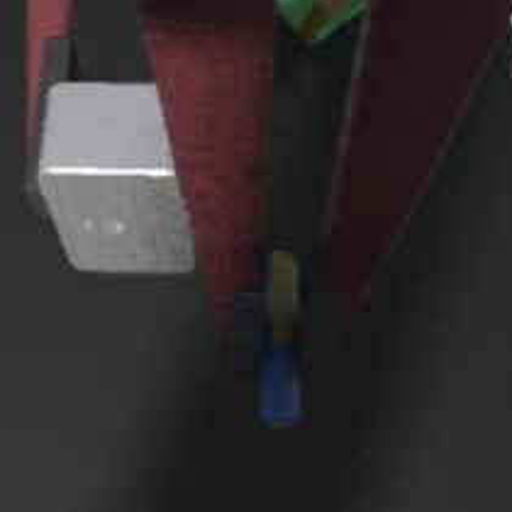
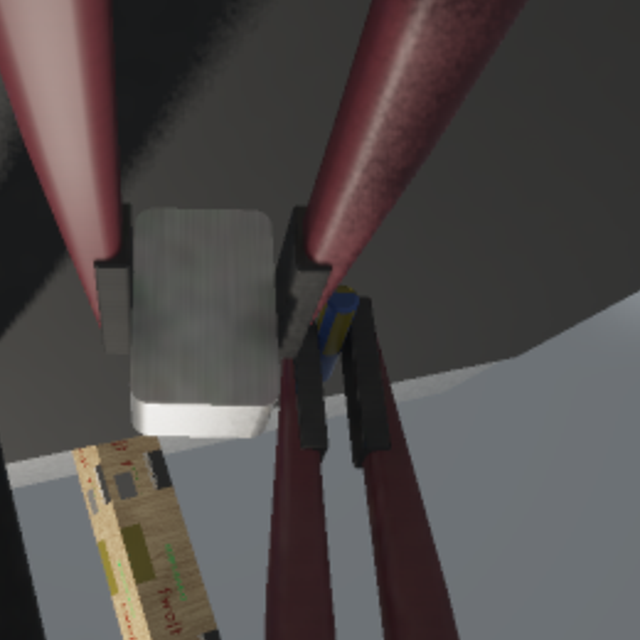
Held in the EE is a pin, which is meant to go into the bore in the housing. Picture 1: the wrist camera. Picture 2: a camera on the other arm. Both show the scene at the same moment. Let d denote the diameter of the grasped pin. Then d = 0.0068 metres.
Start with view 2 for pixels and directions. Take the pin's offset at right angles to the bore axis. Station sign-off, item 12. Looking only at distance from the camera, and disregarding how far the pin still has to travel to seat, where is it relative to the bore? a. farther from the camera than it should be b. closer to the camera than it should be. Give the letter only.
a
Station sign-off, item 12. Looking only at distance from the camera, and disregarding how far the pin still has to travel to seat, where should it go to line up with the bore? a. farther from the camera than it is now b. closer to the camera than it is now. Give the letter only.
b
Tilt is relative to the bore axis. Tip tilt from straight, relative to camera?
4° away from the camera.
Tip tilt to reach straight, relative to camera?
4° toward the camera.
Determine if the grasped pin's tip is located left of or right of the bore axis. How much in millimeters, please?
right, 28.5 mm
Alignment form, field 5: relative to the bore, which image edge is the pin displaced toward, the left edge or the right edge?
Right edge
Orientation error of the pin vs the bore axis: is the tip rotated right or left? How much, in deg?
left, 2 degrees
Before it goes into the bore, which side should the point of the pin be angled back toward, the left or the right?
It should be angled back toward the right.
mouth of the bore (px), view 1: (104, 226)
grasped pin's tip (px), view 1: (278, 258)
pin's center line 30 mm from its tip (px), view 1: (279, 401)
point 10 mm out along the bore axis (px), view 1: (99, 274)
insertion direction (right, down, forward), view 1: [0.05, -0.92, 0.38]
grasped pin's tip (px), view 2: (343, 297)
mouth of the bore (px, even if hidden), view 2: (180, 343)
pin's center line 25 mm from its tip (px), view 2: (323, 353)
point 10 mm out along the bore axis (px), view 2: (179, 362)
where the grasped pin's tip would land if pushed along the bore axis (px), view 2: (343, 296)
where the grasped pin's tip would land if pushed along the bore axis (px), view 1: (278, 257)
